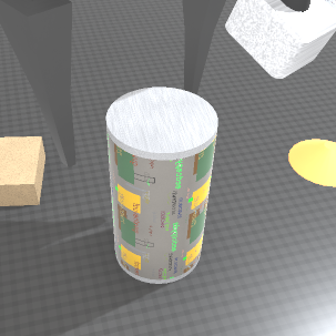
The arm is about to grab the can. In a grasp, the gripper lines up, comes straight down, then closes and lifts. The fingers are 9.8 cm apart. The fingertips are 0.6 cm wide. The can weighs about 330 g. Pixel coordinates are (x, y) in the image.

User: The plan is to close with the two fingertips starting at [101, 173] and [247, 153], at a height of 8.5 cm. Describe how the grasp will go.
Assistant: It's held firmly, and lifts cleanly.
